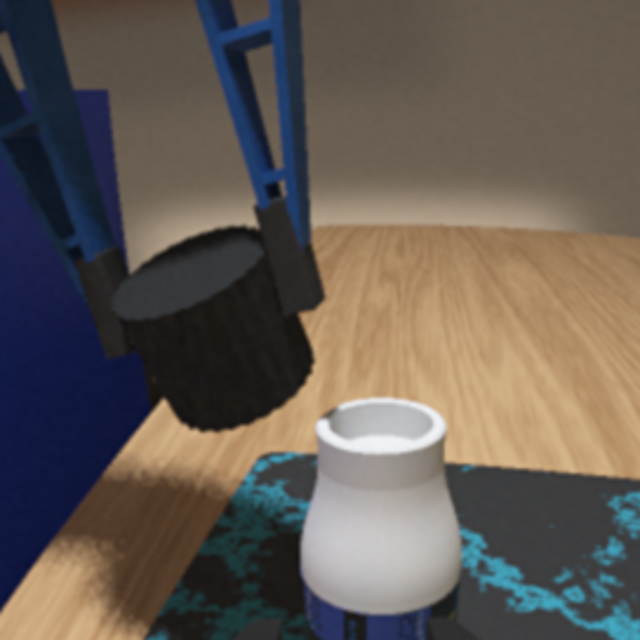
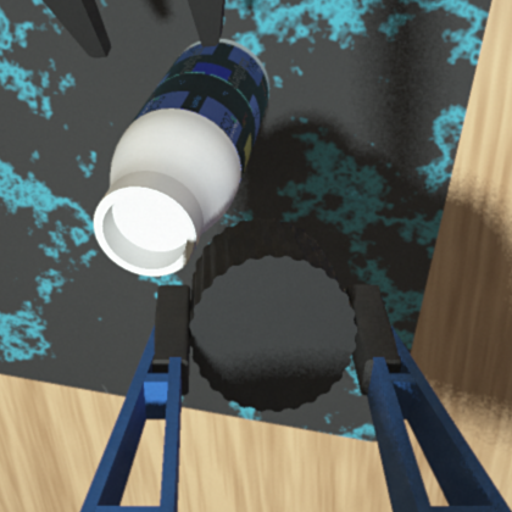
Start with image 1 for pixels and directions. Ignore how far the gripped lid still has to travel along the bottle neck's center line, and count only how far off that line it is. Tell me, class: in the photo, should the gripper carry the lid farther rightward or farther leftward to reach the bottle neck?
It should carry it farther rightward.
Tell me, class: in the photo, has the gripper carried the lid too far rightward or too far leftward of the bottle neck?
It has carried it too far leftward.
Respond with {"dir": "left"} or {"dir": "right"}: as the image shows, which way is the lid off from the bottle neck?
{"dir": "left"}
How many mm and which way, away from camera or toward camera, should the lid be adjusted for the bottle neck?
14.2 mm toward the camera.
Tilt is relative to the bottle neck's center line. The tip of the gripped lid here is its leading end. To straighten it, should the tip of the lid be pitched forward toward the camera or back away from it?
The tip should be pitched forward toward the camera.
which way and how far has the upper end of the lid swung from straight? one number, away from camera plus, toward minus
-16°
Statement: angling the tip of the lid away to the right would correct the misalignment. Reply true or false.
false
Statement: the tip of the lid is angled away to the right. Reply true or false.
true
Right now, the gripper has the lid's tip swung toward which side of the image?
Right
